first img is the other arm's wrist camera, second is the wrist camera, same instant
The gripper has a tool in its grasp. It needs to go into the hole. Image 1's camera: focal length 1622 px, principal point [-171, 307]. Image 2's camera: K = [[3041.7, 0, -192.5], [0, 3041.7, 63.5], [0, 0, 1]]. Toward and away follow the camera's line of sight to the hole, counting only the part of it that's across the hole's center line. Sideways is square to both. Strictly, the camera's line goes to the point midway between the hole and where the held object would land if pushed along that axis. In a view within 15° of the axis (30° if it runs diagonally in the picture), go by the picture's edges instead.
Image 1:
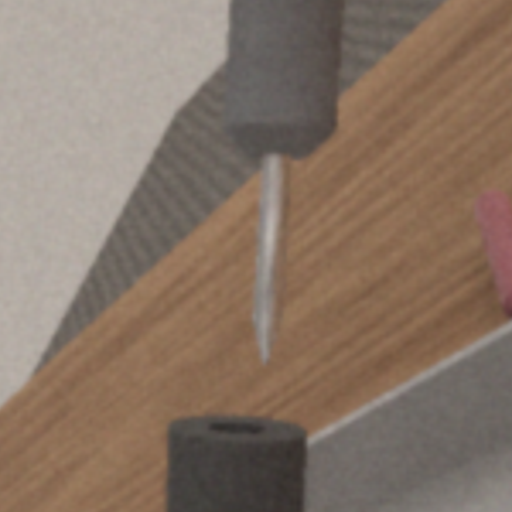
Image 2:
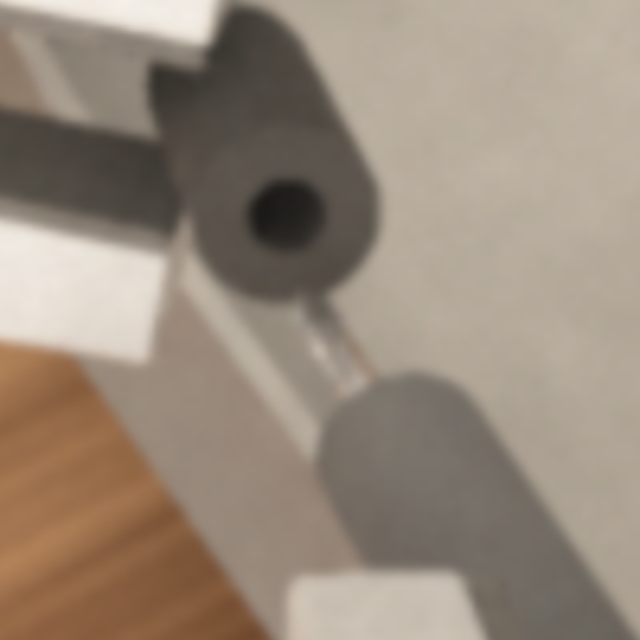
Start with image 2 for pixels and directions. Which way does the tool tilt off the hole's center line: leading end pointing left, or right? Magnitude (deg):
5° left
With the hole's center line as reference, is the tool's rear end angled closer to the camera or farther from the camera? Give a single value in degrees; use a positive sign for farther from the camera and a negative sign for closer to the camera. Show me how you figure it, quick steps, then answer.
If it were straight, the tool would be seen about 24° from end-on
It's seen about 31° from end-on
Its rear end leans 31 - 24 = 7° farther from the camera, so its leading end points closer to the camera
Answer: 7
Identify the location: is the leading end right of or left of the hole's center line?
Left
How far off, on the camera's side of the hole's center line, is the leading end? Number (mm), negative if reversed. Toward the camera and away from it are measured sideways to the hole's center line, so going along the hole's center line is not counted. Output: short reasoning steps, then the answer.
Image 2: leading end at [298, 285], hole at [286, 215]
Image 1: leading end at [265, 363], hole at [237, 427]
Let g be the gap along the axis, d the offset away from image 2's camera, and s the offset to the right in image 2
s ≈ -0.9 mm
In image 2 it looks 3.7 mm out along the axis: 0.38 g + 0.93 d + 0.01 s = 3.7
In image 1 it looks 5.1 mm out along the axis: 0.98 g + 0.14 d + 0.13 s = 5.1
Solving: g = 5.0 mm, d = 1.9 mm
Answer: -1.9
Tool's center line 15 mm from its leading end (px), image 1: [276, 169]
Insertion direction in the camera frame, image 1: [0.00, 0.99, 0.12]
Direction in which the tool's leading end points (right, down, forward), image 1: [-0.06, 1.00, -0.01]
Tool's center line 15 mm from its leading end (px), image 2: [382, 421]
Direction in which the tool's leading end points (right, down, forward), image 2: [-0.13, -0.38, 0.92]
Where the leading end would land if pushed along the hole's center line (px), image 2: [284, 251]
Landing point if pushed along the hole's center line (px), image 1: [263, 427]
